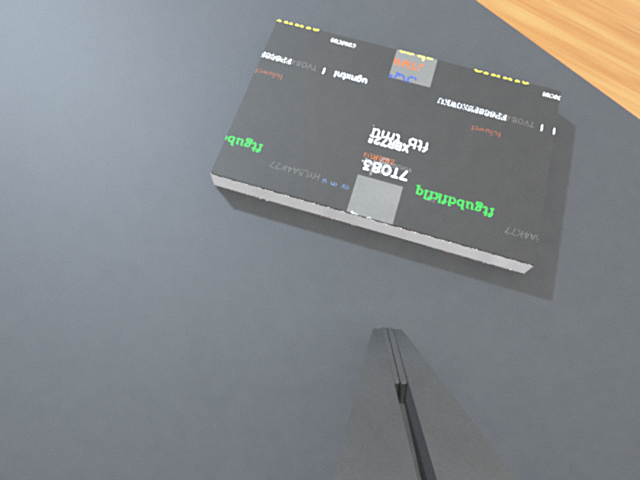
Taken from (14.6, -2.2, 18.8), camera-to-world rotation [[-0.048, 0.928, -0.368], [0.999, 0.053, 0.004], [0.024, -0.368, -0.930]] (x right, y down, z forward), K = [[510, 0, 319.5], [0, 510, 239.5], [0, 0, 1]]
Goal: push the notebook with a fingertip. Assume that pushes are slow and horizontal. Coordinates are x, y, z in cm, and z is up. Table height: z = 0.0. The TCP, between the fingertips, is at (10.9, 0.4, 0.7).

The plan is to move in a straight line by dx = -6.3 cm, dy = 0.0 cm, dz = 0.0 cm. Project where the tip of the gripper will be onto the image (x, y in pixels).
(385, 180)

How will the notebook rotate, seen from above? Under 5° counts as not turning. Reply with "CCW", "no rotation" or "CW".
no rotation
